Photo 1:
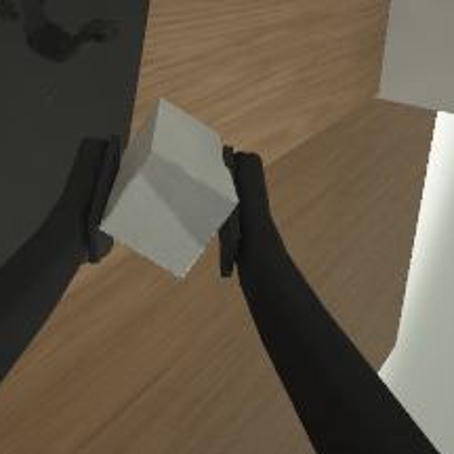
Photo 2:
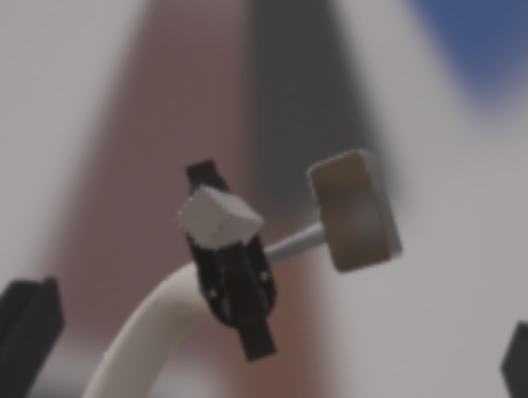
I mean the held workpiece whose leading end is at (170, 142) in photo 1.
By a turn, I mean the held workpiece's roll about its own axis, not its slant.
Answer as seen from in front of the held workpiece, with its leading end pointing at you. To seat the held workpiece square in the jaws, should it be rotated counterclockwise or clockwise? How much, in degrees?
28° clockwise

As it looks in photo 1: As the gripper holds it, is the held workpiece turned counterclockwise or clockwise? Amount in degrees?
28° clockwise
